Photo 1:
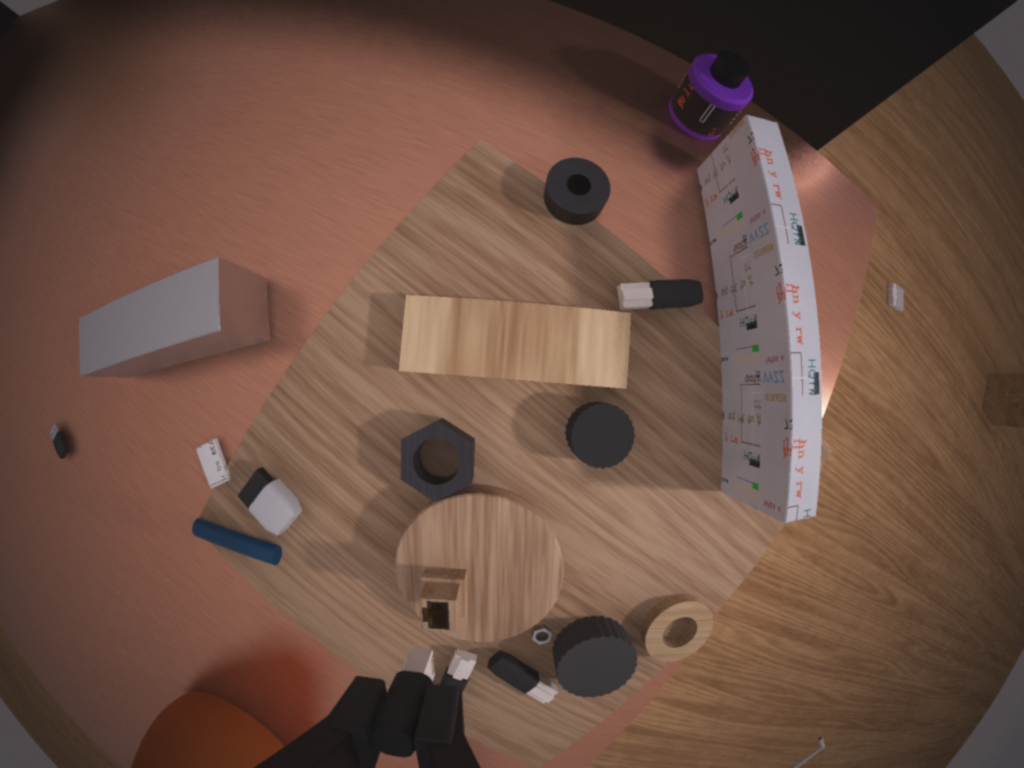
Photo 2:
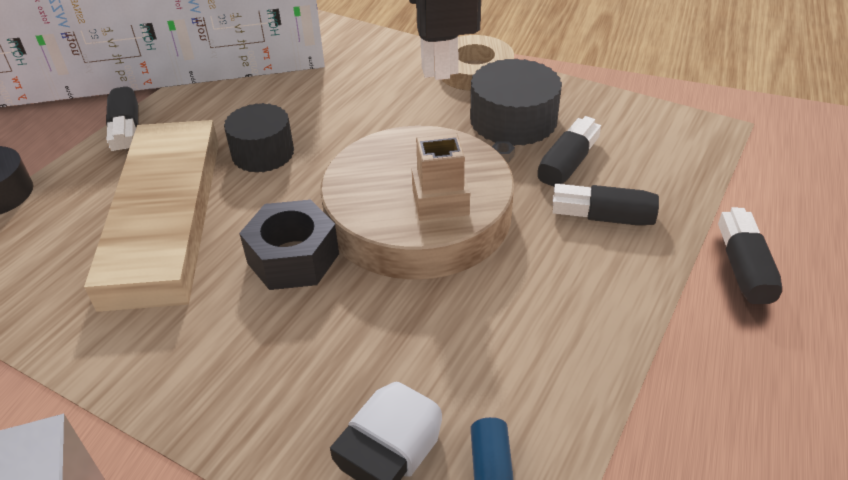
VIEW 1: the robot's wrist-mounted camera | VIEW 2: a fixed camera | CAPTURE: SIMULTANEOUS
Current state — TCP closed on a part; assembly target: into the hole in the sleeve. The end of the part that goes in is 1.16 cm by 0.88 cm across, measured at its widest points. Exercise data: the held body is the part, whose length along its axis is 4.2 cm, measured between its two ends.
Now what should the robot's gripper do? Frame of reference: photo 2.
Swing the part's rear end 2 degrees to the far side, pivoting on its tip. Then push it straight in.
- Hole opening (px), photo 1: (438, 615)
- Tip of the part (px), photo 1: (424, 660)
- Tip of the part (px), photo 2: (439, 70)
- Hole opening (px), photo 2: (440, 146)
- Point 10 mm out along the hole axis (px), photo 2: (439, 124)
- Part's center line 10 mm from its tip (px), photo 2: (439, 45)
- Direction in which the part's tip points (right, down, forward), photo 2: [0.04, 0.69, 0.72]
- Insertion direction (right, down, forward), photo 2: [0.02, 0.72, 0.69]
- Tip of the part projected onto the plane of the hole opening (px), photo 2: (440, 146)
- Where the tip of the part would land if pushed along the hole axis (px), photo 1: (437, 615)
